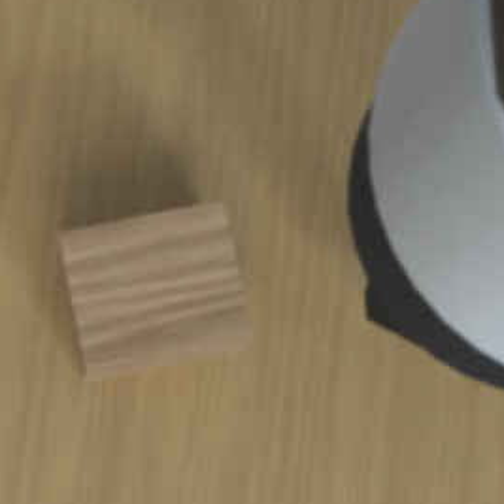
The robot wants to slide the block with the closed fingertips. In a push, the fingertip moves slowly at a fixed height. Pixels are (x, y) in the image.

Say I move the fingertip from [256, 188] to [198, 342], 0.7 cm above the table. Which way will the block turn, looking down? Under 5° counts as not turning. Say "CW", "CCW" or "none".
CW
